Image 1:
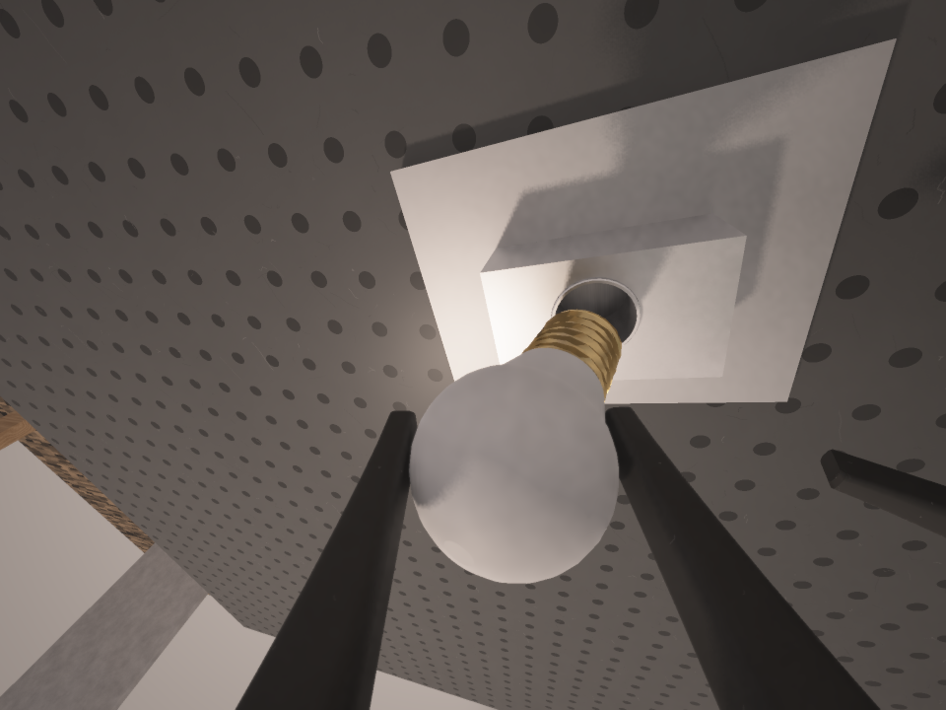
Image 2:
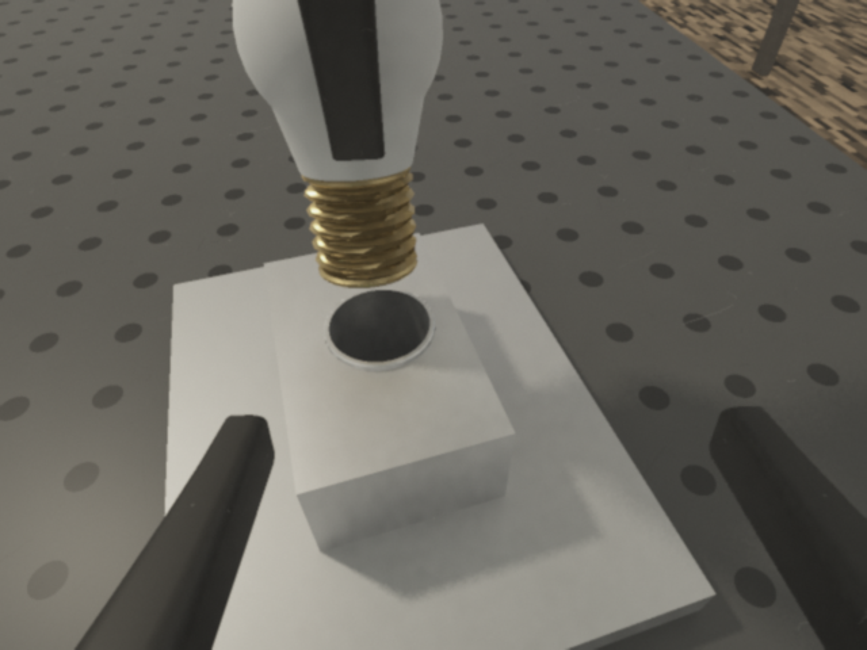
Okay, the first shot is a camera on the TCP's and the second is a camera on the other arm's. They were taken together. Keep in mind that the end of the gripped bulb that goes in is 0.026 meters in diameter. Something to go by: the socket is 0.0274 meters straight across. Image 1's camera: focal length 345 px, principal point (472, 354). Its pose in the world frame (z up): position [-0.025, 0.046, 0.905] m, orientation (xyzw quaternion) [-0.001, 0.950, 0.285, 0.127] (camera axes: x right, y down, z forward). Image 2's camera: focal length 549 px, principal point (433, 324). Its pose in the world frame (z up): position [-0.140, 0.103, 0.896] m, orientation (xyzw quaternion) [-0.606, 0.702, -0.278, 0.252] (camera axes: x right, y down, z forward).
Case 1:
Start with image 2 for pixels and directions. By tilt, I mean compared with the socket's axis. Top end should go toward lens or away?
toward

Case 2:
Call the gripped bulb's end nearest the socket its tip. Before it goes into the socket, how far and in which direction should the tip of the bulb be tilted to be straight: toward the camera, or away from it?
16° away from the camera

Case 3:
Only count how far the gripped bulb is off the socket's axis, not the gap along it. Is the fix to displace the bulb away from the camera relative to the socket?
No

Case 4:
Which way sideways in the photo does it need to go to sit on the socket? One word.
right
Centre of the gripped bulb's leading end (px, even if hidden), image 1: (580, 344)
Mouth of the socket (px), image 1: (594, 319)
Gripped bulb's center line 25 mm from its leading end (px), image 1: (554, 388)
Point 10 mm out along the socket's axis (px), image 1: (595, 333)
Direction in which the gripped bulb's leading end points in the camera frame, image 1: [0.50, -0.49, 0.71]
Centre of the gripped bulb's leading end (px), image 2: (368, 268)
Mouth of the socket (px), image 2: (379, 323)
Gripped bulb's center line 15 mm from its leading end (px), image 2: (361, 211)
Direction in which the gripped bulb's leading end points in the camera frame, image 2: [0.05, 0.86, 0.50]
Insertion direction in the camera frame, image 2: [0.02, 0.70, 0.72]
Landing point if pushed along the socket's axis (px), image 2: (374, 311)
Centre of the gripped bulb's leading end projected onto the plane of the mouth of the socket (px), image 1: (579, 321)

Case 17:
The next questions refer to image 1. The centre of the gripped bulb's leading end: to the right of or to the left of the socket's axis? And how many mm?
Left, 4.9 mm

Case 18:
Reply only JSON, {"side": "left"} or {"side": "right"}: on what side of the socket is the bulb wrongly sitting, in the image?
{"side": "left"}

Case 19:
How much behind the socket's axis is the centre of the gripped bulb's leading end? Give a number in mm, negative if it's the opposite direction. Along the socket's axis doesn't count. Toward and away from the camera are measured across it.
0.3
